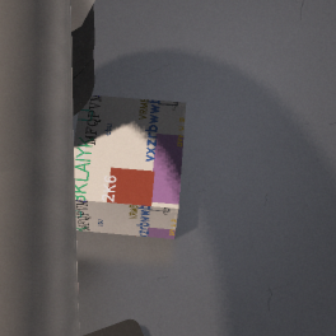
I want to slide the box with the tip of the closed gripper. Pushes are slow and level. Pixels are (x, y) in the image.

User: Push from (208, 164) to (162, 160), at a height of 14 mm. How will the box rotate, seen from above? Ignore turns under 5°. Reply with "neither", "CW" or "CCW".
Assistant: CCW
